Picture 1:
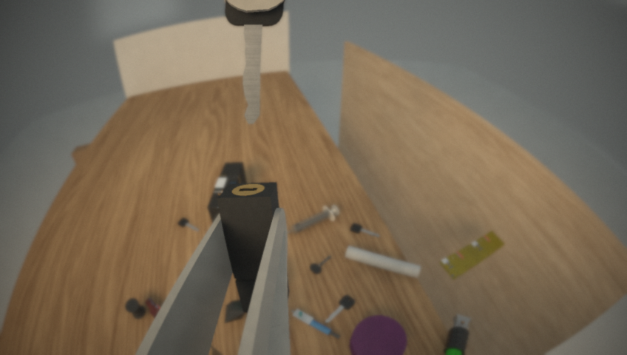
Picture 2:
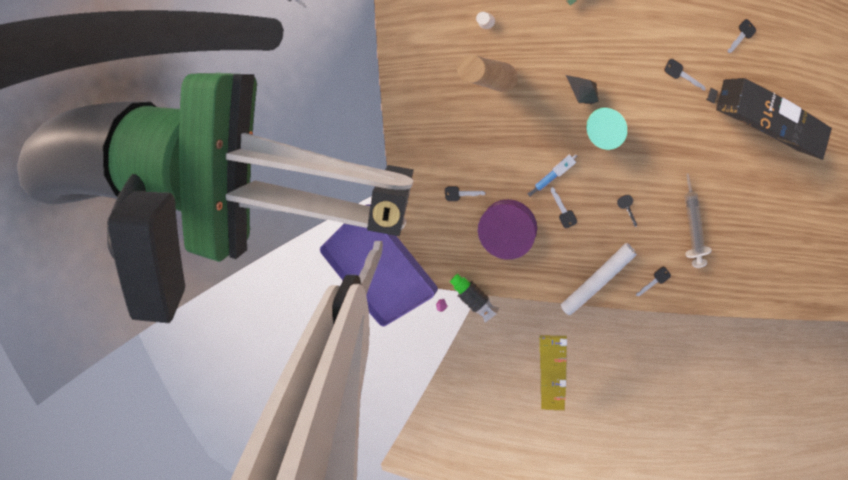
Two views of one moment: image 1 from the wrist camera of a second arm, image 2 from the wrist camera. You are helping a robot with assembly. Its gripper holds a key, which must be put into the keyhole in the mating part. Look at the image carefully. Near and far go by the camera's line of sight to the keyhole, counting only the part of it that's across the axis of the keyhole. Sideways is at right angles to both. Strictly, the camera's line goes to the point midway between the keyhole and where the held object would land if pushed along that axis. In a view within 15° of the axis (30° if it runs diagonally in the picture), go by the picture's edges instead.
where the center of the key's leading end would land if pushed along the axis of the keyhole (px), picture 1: [257, 188]
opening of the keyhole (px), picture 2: [386, 214]
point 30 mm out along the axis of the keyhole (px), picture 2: [376, 241]
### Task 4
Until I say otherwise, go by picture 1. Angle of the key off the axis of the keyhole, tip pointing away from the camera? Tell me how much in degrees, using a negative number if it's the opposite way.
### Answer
4
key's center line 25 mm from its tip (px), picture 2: [364, 278]
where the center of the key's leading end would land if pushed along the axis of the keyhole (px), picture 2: [387, 221]
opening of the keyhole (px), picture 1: [248, 189]
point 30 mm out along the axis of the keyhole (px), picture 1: [239, 106]
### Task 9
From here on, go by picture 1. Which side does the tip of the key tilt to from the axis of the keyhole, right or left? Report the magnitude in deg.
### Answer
left, 4°
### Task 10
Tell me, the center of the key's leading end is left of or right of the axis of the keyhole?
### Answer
right
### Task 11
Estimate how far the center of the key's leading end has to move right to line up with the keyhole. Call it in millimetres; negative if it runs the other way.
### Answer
-3.4
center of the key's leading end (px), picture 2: [379, 243]
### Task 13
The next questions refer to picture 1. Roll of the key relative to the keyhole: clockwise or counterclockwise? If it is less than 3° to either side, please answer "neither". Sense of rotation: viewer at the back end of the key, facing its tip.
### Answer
counterclockwise
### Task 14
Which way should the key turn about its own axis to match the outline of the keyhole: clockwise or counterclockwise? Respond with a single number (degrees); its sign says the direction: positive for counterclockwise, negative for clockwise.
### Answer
-14
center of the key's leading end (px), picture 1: [250, 123]
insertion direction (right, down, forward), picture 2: [0.00, -0.41, 0.91]
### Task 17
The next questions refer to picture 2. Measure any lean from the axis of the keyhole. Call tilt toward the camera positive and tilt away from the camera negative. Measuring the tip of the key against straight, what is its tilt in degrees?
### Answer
+5°
